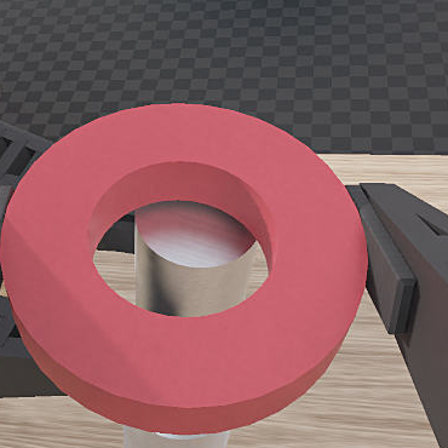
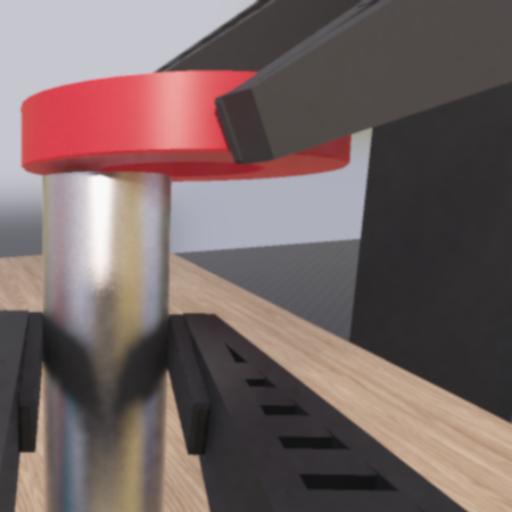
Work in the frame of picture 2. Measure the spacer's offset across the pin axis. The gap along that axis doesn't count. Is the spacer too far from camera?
Yes
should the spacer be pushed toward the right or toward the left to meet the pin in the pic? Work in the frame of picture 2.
toward the left
